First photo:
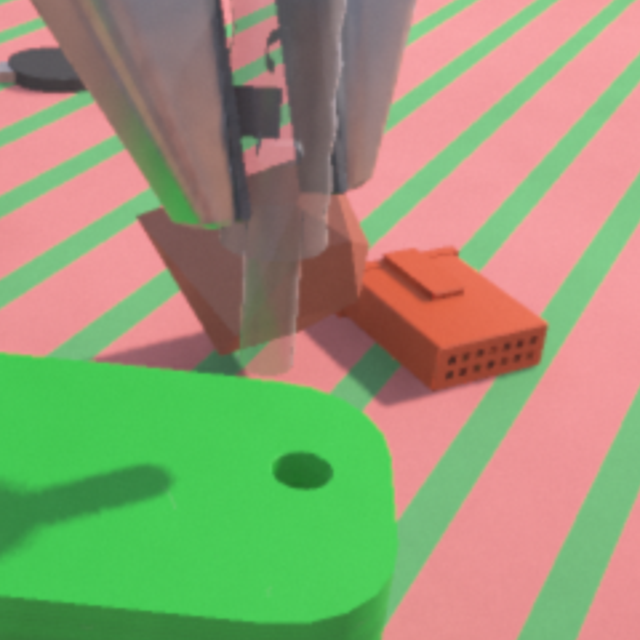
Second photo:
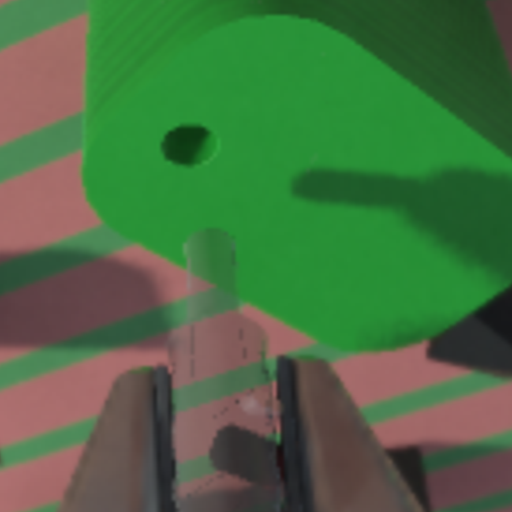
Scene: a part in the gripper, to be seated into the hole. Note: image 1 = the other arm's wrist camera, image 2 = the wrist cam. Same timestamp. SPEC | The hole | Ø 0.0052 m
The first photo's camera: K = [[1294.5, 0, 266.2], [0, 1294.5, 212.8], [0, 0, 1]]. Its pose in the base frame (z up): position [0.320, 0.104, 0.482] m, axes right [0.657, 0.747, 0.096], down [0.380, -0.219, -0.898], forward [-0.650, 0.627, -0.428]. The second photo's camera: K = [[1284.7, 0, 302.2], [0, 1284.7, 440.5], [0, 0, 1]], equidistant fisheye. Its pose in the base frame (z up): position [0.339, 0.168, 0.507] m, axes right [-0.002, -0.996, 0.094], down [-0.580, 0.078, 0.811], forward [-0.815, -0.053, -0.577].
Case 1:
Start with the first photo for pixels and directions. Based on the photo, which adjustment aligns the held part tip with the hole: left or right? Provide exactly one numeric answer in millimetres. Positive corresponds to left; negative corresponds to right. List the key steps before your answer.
Leading end at (266, 363), hole at (301, 469)
Gap along the axis ≈ 8.7 mm
Pushed straight in, it lands at (256, 448)
Its miss has a component of 47.3 px left
Scale that way ≈ 11.66 px/mm
Offset = 47.3 / 11.66 = 4.1 mm
=> -4.1

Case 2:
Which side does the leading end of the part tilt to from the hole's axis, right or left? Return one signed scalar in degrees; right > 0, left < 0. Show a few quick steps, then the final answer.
Leading end at (266, 363)
30 mm back along its center line: (287, 11)
If it were straight, that would be at (305, 18)
The difference has a component of 18.7 px left
At about 13.46 px/mm, that's 18.7 / 13.46 = 1.4 mm
Its rear end leans asin(1.4 / 30) = 3° that way, so its leading end points right
=> 3

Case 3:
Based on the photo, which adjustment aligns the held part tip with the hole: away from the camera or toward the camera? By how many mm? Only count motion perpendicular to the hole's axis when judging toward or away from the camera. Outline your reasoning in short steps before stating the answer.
The first photo: leading end at (266, 363), hole at (301, 469)
The second photo: leading end at (210, 243), hole at (190, 146)
Let g be the gap along the axis, d the offset away from the first photo's camera, and s the offset to the right in the first photo
s ≈ -4.1 mm
In the first photo it looks 8.3 mm out along the axis: 0.81 g + 0.59 d + 0.01 s = 8.3
In the second photo it looks 1.4 mm across the axis (right is positive): -0.7 d - 0.71 s = 1.4
Solving: g = 8.7 mm, d = 2.2 mm
=> Toward, 2.2 mm

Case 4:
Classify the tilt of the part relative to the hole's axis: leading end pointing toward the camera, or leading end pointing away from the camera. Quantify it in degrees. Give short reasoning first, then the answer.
If it were straight, the part would be seen about 58° from end-on
It's seen about 61° from end-on
Its rear end leans 61 - 58 = 3° away from the camera, so its leading end points toward the camera
=> Toward, 3 degrees
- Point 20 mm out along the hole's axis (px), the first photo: (329, 262)
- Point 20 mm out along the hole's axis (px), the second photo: (198, 303)
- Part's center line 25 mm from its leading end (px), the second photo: (226, 478)
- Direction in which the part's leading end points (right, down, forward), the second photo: [-0.09, -0.85, 0.52]
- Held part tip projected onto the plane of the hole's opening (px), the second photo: (205, 179)

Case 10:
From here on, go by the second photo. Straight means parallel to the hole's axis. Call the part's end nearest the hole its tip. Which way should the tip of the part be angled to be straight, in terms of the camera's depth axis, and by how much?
Away from the camera, 4°

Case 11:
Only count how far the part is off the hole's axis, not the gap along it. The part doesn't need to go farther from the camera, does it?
No, it doesn't.

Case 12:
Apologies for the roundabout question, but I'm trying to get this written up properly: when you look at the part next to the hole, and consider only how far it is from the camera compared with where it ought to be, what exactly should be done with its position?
Move it closer to the camera
